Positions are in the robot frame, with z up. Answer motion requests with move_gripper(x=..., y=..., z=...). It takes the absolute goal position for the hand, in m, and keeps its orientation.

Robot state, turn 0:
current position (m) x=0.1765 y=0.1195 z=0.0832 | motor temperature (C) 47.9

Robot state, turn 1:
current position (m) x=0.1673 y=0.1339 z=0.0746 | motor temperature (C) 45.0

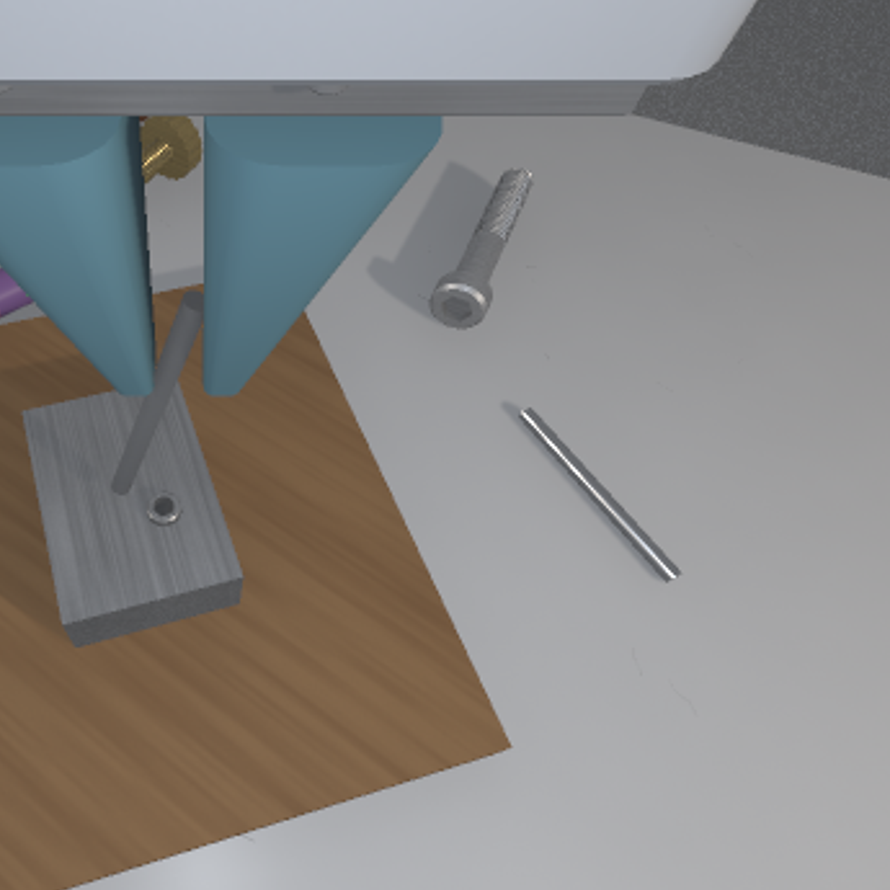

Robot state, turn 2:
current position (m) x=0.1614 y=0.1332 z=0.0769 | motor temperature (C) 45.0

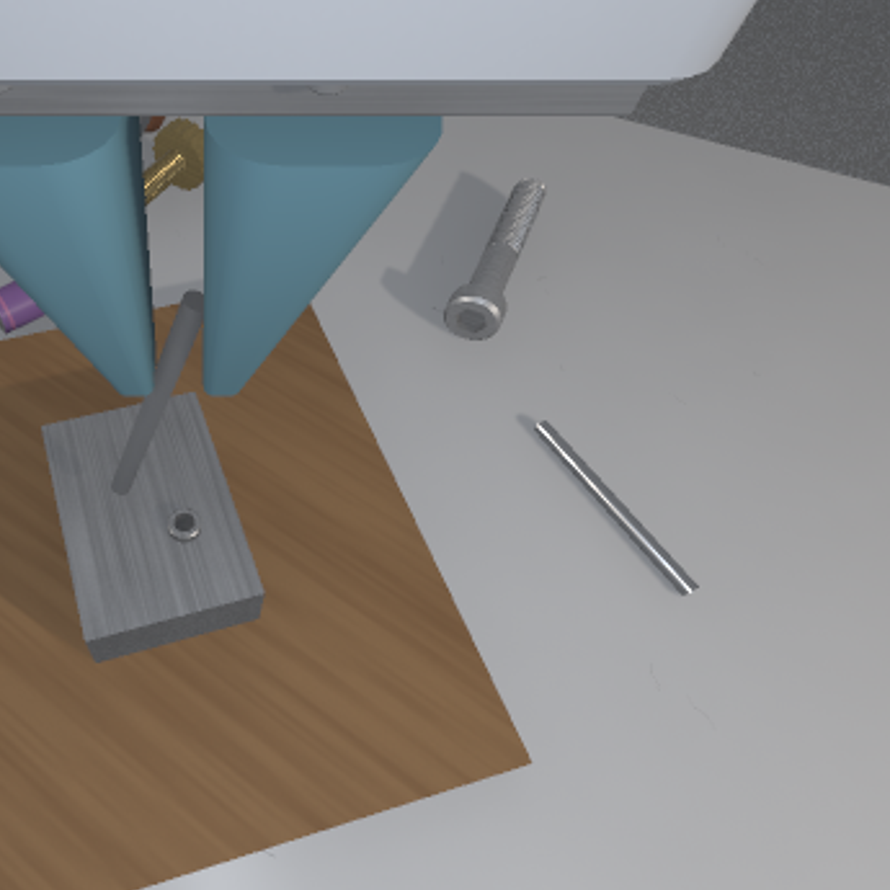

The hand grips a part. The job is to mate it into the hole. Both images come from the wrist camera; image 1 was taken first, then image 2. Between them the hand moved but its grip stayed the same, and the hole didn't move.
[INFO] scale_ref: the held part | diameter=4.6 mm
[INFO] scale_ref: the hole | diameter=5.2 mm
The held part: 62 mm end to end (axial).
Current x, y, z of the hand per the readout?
x=0.1614 y=0.1332 z=0.0769
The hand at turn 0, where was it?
x=0.1765 y=0.1195 z=0.0832
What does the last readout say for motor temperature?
45.0 C
